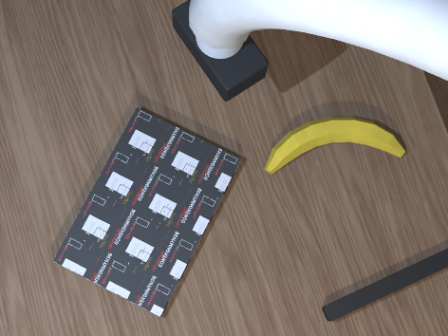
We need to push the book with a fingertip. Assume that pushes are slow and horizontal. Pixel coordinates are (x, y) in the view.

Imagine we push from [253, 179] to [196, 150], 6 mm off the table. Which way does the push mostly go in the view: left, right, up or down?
left

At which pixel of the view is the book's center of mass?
[148, 210]

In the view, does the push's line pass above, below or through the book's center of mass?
Above it

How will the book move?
It slides, and turns counterclockwise by about 25° (seen from above).
